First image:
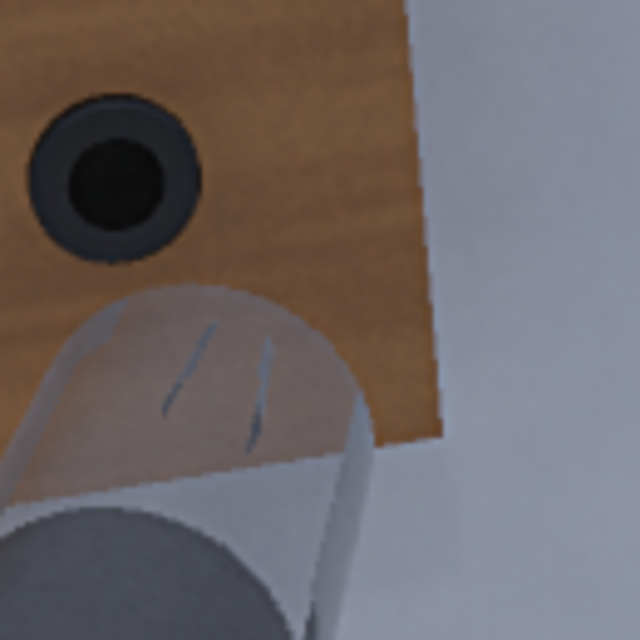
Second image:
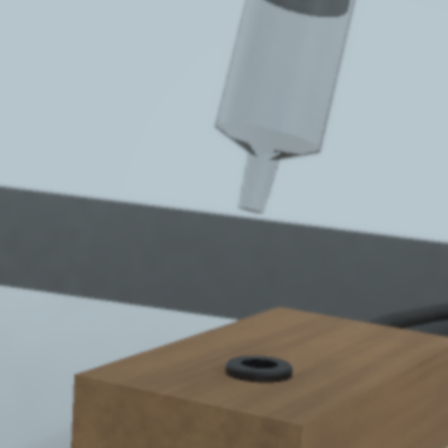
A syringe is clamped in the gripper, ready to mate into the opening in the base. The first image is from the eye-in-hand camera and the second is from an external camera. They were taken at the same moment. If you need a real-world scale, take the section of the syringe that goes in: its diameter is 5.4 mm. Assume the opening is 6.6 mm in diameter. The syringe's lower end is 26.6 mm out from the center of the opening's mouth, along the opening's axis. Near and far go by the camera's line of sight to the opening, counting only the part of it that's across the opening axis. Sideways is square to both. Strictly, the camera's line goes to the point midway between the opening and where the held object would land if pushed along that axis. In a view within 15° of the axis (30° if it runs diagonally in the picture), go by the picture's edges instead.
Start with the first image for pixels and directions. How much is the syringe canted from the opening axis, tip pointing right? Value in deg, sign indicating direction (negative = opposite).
17

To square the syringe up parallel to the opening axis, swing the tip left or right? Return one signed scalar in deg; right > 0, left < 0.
-17

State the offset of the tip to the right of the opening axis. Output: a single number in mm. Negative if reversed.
3

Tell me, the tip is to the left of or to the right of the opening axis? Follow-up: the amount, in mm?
right, 3 mm

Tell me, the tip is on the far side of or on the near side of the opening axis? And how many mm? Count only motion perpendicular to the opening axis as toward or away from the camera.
far side, 3 mm
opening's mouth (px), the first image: (116, 185)
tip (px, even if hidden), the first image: (235, 352)
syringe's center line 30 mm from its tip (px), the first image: (146, 597)
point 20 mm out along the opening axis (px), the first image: (157, 291)
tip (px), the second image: (250, 210)
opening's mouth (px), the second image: (259, 363)
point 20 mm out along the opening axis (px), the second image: (267, 248)
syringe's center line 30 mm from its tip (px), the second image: (291, 38)
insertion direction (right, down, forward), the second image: [-0.08, 0.98, 0.15]
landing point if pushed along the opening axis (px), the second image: (240, 365)
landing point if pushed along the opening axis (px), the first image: (170, 202)

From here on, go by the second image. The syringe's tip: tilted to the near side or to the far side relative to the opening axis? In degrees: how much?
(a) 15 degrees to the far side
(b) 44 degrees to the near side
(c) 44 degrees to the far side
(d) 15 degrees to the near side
d
